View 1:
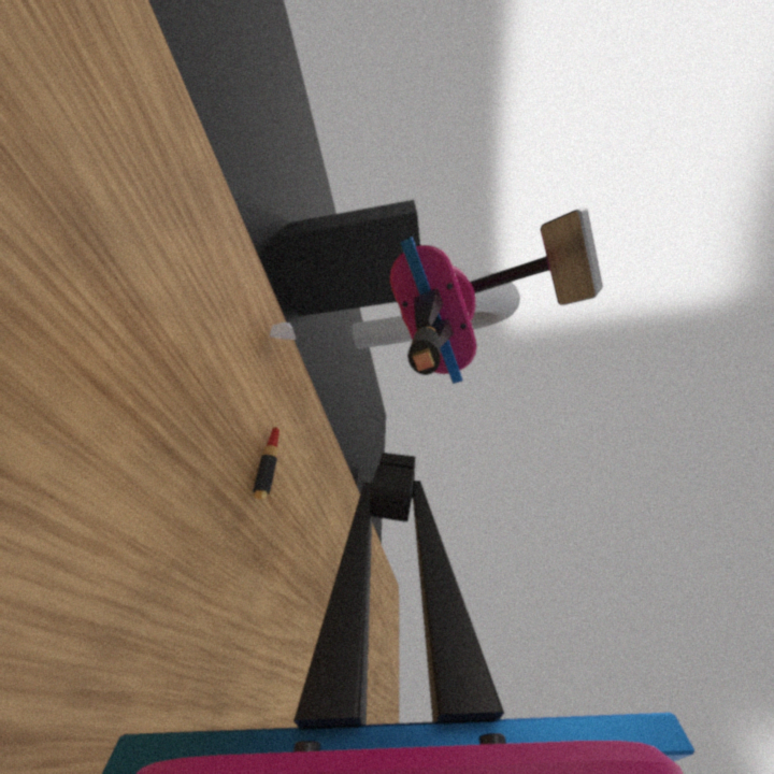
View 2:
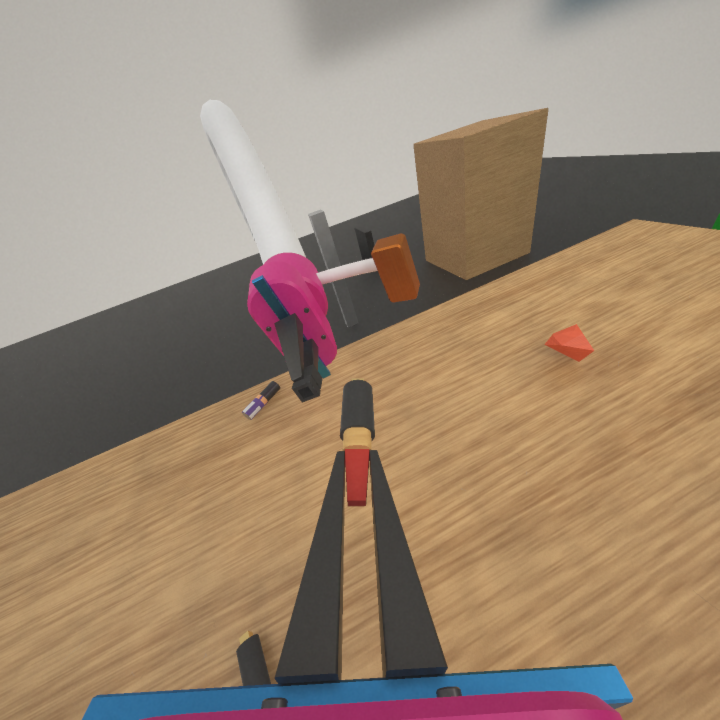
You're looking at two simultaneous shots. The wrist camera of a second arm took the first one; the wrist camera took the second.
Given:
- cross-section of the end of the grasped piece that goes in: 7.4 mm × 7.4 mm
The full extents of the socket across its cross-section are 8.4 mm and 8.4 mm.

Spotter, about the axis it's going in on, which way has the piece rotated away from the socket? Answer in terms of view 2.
Clockwise
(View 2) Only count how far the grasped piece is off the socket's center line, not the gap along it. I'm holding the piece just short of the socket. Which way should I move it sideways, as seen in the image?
Left.
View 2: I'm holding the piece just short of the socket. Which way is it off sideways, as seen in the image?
Right.
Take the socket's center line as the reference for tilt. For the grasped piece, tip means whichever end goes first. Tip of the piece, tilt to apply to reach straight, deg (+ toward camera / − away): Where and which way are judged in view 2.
-3°
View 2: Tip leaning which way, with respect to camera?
Toward the camera.
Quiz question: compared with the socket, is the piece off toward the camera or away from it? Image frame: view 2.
Toward it
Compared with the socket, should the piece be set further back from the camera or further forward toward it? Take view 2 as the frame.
Further back
